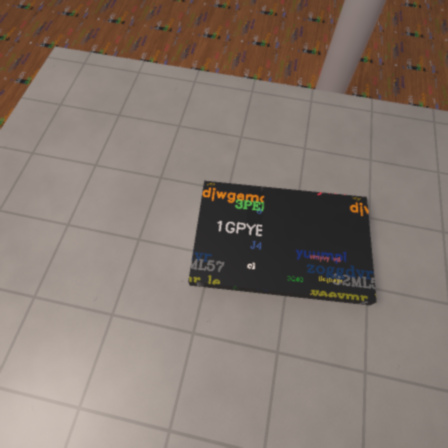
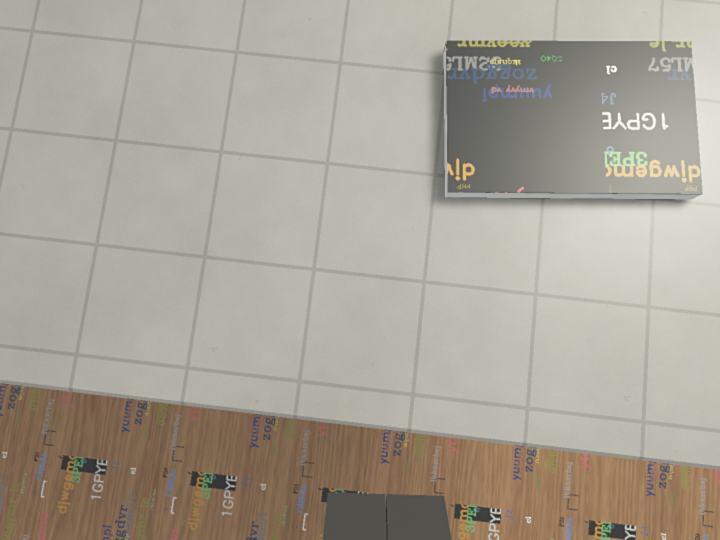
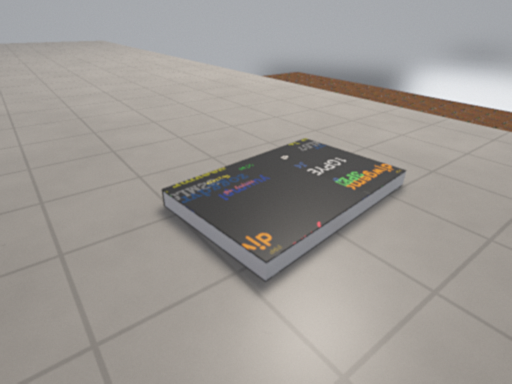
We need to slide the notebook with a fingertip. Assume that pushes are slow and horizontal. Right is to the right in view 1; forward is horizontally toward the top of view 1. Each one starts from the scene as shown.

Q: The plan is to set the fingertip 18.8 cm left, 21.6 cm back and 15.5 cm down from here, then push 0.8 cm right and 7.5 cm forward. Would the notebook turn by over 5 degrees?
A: Yes.

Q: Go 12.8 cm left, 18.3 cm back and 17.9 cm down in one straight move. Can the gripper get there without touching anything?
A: No.

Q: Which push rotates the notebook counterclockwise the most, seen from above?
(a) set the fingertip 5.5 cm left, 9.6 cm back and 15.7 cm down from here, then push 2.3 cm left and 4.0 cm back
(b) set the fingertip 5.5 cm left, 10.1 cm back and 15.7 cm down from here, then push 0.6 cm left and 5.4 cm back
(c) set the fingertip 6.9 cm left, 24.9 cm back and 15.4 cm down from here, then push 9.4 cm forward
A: (c)

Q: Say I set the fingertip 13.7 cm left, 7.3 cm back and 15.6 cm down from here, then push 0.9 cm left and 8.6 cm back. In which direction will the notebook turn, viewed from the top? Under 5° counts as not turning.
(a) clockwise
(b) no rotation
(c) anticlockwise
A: c

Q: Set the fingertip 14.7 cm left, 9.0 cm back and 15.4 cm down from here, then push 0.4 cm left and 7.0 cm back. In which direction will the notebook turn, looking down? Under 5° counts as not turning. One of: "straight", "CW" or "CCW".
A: CCW
